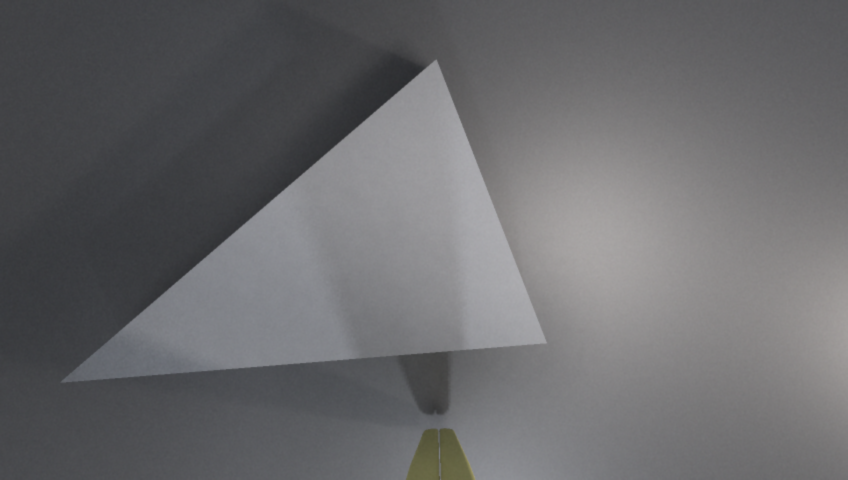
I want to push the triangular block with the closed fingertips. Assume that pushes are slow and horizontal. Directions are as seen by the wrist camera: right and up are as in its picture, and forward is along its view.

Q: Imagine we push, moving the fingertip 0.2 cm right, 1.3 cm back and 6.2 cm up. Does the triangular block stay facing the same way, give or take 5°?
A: No
